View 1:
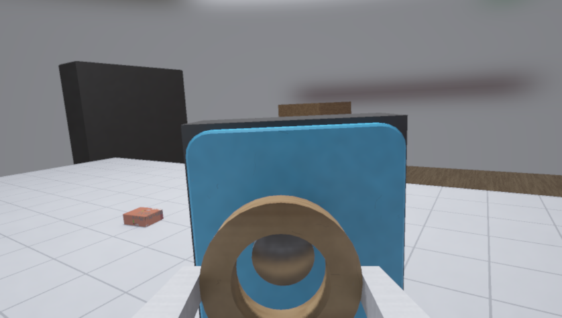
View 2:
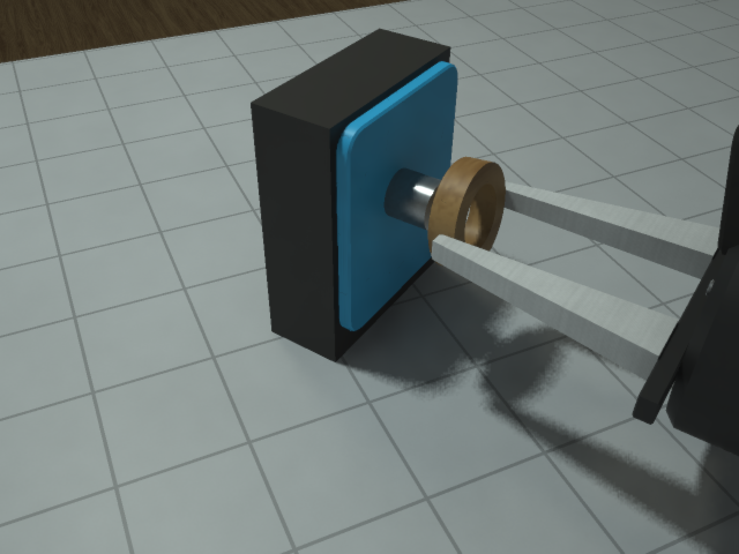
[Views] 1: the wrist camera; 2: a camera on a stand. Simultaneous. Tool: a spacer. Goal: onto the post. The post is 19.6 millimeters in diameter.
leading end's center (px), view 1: (280,266)
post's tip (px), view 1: (283,256)
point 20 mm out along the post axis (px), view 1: (283,294)
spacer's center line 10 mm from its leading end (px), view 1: (281,282)
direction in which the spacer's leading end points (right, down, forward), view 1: [0.00, -0.06, 1.00]
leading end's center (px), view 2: (455,211)
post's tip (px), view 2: (437,206)
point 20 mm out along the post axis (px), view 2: (485,223)
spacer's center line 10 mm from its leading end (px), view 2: (479,217)
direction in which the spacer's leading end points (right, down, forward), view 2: [-0.83, -0.26, 0.48]
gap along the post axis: 7.9 mm
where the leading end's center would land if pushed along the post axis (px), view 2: (436,205)
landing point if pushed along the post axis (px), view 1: (280,254)

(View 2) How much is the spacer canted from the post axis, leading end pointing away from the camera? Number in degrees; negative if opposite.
+3

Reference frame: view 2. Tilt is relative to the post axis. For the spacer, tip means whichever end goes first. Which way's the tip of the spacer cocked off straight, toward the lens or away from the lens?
Away

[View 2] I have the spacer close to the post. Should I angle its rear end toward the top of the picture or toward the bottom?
Bottom

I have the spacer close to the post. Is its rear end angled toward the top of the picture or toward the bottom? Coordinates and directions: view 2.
Top

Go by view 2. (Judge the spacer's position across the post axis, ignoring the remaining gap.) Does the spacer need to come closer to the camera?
No.
